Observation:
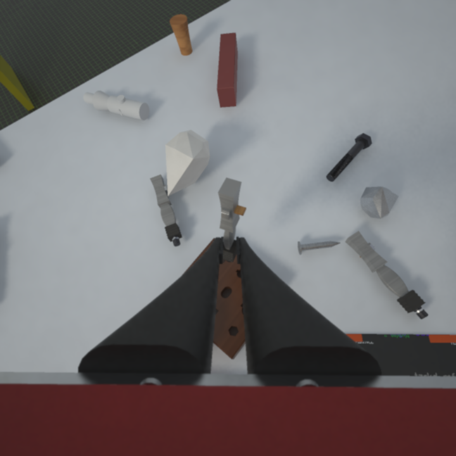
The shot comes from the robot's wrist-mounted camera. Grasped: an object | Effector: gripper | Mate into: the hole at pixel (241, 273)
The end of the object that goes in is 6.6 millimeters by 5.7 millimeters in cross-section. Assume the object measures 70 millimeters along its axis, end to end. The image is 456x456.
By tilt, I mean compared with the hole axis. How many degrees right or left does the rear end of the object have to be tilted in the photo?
10° left.
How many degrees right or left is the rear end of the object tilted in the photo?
10° right.
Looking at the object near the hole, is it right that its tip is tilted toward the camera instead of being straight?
Yes
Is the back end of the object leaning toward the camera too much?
No
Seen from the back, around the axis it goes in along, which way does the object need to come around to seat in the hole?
Clockwise
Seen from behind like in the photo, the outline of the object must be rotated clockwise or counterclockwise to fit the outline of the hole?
clockwise
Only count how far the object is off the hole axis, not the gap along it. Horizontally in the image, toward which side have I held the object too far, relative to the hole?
The left.
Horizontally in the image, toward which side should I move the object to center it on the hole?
The right.
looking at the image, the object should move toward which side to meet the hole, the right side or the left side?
the right side
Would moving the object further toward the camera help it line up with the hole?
Yes
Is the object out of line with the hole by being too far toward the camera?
No
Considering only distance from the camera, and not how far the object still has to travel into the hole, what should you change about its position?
Move it closer to the camera
